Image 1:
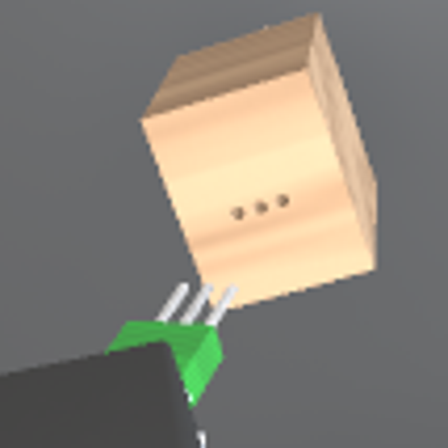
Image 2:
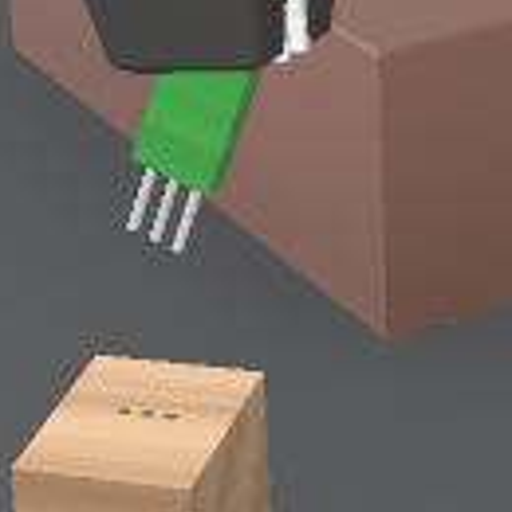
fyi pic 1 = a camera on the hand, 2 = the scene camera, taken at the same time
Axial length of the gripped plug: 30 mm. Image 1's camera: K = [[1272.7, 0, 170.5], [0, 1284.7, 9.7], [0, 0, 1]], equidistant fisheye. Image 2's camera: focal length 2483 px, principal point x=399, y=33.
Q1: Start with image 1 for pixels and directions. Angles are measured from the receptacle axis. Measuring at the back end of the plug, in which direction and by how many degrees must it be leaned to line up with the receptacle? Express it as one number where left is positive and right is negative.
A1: -11.7°
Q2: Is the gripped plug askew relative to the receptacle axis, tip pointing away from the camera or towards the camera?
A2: Towards
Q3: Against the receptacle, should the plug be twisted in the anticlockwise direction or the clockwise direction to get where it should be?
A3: anticlockwise
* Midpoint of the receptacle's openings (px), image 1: x=259, y=207
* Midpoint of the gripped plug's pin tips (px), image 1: x=208, y=287
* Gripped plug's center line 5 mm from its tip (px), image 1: x=186, y=320
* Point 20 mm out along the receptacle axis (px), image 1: x=238, y=289
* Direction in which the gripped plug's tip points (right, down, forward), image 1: [0.41, -0.44, 0.80]
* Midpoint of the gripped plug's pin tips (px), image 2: x=154, y=239
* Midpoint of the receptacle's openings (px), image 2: x=149, y=412
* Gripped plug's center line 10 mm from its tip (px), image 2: x=184, y=150
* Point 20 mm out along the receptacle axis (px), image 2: x=136, y=238
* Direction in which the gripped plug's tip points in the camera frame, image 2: [-0.32, 0.90, 0.31]
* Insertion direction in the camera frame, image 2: [0.03, 0.93, 0.36]
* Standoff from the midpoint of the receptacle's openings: 20.8 mm
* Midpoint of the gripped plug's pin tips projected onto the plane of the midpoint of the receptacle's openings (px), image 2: x=167, y=421
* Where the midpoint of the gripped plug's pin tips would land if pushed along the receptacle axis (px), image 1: x=234, y=203
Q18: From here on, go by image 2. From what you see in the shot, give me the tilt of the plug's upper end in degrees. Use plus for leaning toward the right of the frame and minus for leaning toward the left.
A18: 20.5°
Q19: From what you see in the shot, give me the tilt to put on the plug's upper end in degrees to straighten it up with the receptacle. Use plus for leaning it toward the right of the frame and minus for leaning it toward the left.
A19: -20.5°
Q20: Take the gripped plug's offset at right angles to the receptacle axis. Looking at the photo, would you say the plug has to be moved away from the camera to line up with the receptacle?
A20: Yes
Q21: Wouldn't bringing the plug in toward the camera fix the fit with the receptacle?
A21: No
